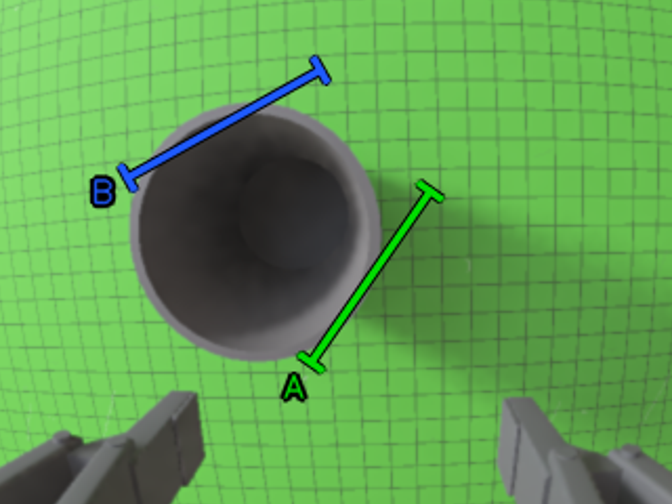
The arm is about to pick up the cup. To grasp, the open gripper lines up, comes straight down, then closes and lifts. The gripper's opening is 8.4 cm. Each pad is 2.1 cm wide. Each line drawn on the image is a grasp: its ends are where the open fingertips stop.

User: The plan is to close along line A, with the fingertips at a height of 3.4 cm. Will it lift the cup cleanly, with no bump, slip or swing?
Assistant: No
